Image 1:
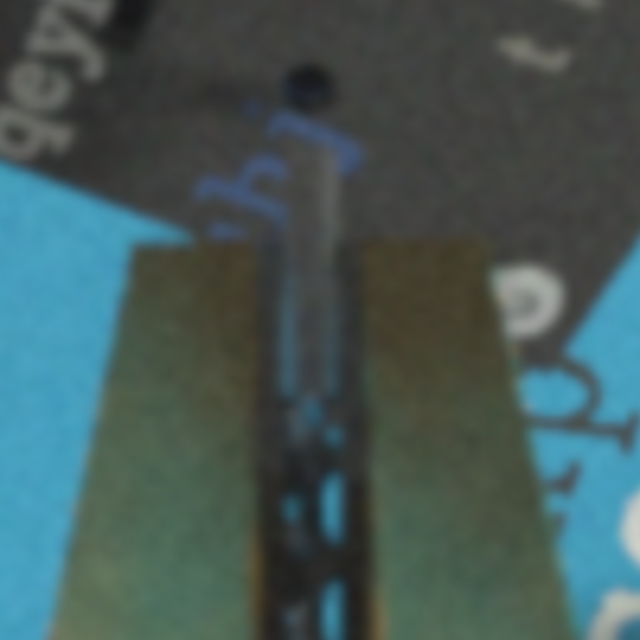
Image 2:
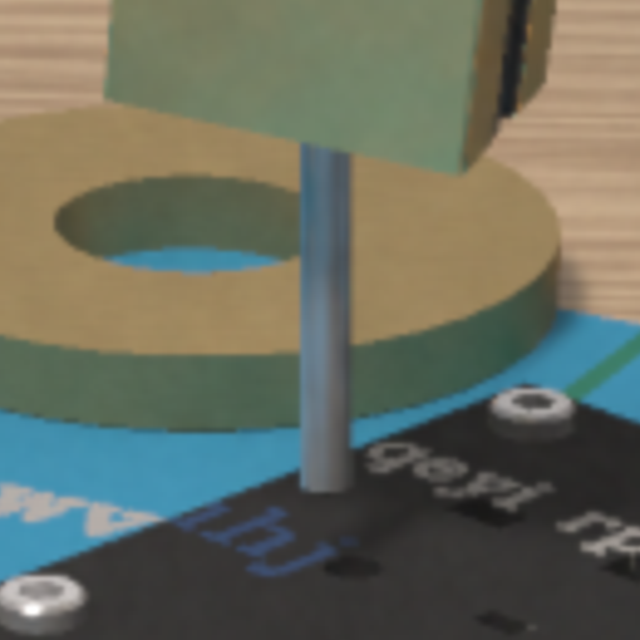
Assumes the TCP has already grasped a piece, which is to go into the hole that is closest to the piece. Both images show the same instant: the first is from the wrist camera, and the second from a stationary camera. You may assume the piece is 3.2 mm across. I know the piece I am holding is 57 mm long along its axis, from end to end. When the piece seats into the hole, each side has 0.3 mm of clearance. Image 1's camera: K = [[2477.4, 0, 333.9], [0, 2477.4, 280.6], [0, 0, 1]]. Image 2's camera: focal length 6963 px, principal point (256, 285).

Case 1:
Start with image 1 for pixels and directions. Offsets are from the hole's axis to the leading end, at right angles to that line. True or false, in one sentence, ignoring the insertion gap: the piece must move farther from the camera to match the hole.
False, it must not move farther from the camera.
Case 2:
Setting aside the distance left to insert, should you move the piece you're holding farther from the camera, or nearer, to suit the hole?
Nearer
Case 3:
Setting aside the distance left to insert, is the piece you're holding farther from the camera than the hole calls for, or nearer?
Farther
